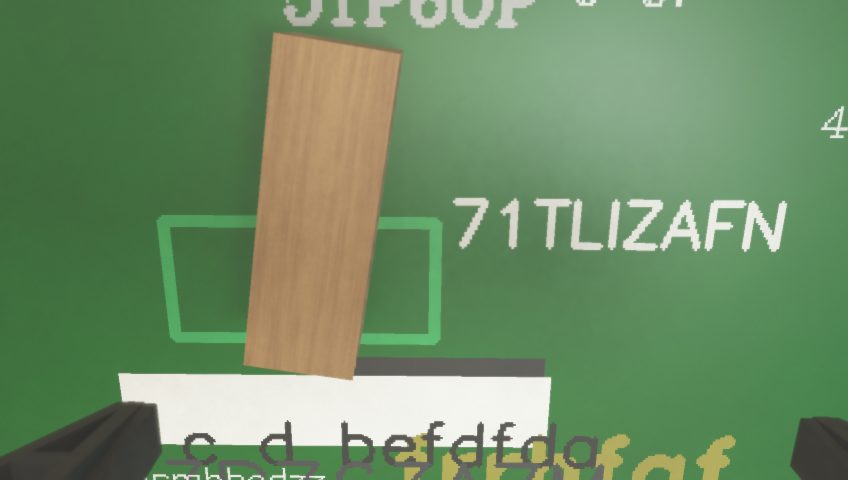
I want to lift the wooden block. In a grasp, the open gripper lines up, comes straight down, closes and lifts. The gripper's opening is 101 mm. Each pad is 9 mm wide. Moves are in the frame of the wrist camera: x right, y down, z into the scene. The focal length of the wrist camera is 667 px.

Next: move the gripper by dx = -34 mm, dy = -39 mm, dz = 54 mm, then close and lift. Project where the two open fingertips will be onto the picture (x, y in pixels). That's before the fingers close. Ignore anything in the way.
(105, 202) and (526, 212)

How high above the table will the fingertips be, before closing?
13 mm

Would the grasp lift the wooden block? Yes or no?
Yes

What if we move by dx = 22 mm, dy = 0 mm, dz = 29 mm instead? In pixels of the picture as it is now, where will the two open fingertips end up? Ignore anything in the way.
(328, 386) and (823, 397)

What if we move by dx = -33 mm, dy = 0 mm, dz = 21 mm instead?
(29, 395) and (557, 407)

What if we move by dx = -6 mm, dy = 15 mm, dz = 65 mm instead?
(239, 412) and (630, 421)

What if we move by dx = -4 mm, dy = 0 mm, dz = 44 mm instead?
(222, 371) and (668, 381)

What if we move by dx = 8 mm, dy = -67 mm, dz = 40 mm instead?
(269, 71) and (728, 83)
